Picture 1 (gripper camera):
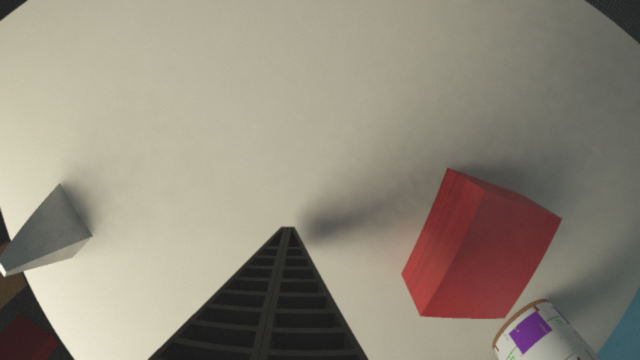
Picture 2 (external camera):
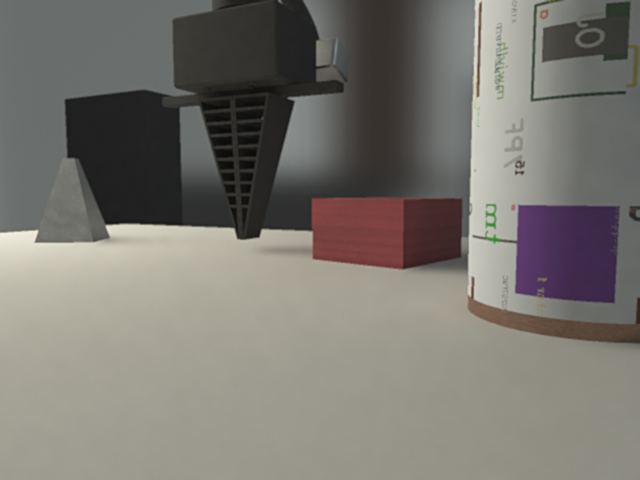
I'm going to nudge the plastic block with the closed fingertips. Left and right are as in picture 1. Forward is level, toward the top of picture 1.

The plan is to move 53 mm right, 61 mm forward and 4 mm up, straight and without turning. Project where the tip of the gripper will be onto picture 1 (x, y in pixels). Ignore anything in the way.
(412, 111)

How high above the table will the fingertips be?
12 mm

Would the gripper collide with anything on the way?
No.

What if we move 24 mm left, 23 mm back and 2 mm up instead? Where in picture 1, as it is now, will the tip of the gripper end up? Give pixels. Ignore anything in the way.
(245, 282)
